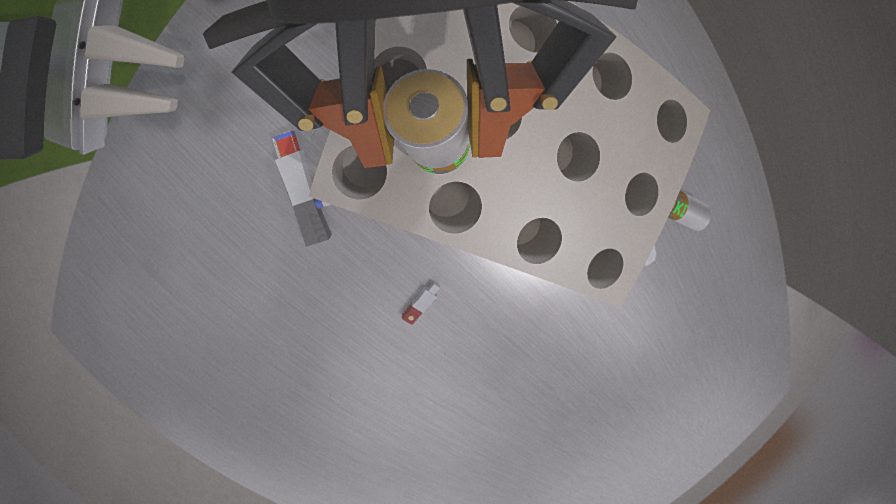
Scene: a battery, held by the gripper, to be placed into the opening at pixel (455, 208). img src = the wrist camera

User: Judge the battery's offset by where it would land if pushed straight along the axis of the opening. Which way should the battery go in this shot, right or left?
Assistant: It should go right.
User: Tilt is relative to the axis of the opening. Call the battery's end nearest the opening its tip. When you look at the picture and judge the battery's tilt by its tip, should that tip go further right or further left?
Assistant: The tip should go further left.
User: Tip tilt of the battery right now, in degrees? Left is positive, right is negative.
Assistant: -11°
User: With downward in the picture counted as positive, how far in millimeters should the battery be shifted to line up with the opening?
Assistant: +32.0 mm
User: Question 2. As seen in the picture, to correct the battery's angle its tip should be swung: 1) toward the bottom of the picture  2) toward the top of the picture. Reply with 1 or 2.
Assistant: 2
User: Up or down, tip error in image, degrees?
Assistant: Down 17°
